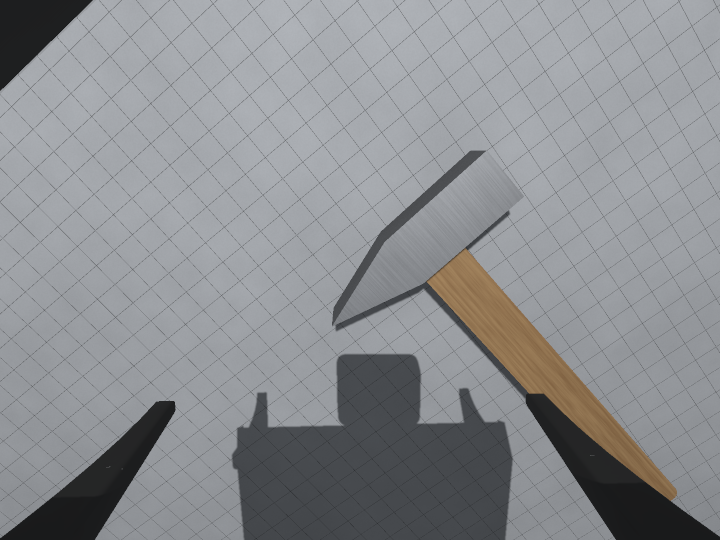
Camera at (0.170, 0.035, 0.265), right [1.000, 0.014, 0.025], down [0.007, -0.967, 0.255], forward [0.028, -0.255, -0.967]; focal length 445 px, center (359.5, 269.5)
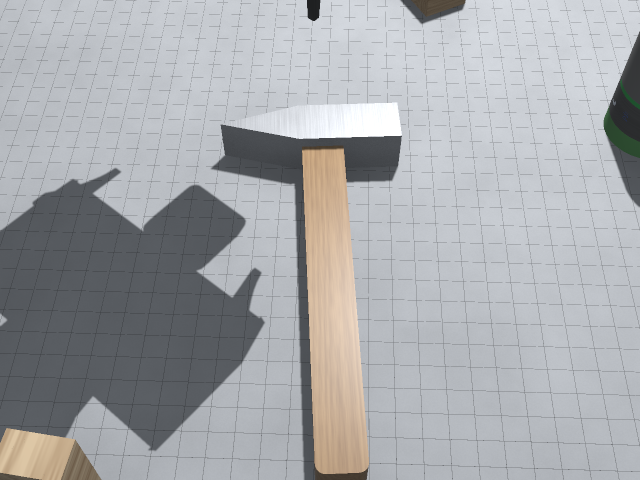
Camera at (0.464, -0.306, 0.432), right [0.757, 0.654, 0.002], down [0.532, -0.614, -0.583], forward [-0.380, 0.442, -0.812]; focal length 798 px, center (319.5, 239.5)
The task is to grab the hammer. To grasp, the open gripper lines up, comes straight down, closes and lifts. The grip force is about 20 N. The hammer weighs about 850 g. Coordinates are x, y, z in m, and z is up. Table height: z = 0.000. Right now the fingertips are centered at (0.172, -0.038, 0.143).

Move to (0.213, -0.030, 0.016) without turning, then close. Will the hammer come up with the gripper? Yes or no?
No

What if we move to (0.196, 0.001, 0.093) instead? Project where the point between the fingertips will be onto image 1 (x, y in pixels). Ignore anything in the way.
(413, 244)

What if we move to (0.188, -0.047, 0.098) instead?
(389, 362)
